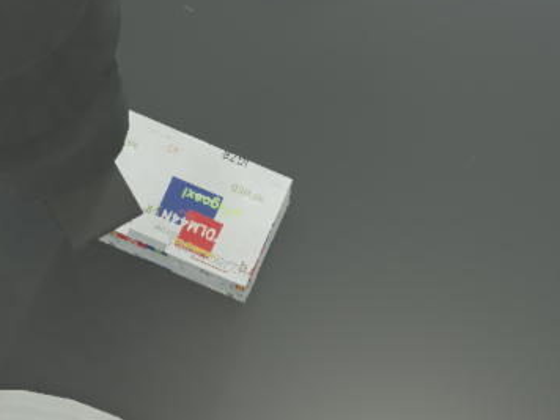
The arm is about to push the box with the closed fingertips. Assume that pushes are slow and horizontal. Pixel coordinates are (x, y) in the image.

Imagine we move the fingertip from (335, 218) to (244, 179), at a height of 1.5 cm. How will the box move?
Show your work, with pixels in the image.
In the image, it goes mostly left.
The center of mass is at (179, 205). Projected to the push's height, it's at (180, 209).
The push's line passes above the center of mass.
Pushing left, above the center of mass, turns it counterclockwise.
Answer: It slides, and turns counterclockwise by about 25° (seen from above).
